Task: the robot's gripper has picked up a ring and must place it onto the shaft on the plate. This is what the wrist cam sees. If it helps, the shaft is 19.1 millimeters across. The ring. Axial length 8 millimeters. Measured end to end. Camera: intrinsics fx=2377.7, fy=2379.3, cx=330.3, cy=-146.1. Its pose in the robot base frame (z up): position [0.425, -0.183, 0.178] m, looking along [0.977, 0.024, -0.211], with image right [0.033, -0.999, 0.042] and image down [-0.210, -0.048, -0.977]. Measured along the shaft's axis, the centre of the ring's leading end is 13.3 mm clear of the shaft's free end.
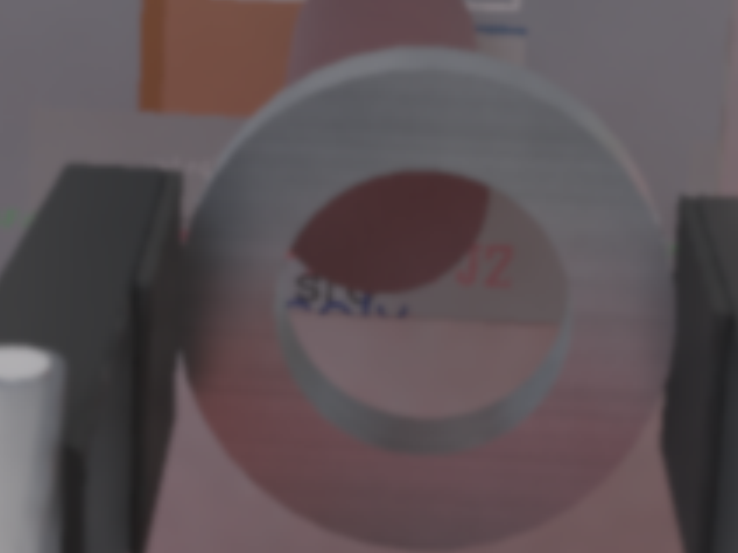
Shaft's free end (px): [379, 190]
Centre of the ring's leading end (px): [425, 281]
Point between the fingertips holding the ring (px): [423, 308]
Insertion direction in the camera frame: [0.03, -0.21, 0.98]
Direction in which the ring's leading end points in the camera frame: [0.07, -0.14, 0.99]
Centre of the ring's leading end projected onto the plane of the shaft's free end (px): [424, 222]
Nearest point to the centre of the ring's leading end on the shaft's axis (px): [376, 248]
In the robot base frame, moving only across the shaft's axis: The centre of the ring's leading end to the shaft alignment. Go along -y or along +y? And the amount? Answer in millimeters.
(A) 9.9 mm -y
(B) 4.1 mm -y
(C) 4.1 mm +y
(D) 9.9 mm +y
C
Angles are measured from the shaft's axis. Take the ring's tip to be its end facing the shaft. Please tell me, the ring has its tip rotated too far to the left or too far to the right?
Too far to the right.
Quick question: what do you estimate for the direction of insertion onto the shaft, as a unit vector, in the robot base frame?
[1.00, 0.00, 0.00]
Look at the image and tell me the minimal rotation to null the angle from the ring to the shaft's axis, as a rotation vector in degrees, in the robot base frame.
[0, -4, 2]
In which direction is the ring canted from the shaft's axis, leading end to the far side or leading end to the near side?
Far side
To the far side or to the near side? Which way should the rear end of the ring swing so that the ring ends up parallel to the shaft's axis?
Far side
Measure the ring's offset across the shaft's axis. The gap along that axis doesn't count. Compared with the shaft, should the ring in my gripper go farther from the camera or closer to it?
It should go closer to the camera.
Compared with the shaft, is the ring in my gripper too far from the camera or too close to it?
It's too far from the camera.
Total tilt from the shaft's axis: 4 degrees
